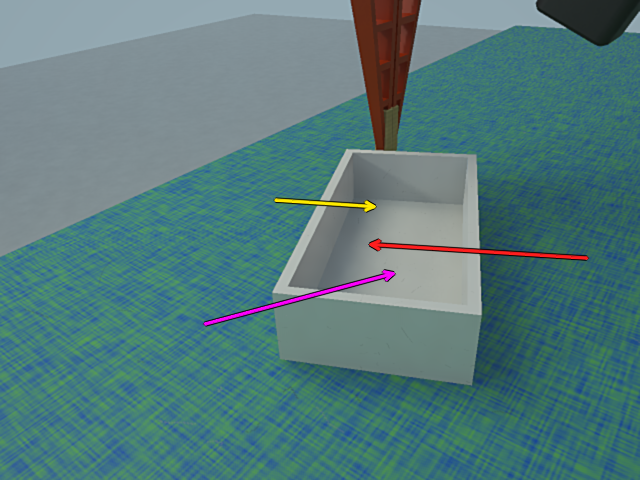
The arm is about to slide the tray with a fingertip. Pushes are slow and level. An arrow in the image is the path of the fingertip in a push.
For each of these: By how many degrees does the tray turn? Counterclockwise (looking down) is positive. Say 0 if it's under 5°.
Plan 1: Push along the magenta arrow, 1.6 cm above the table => 27
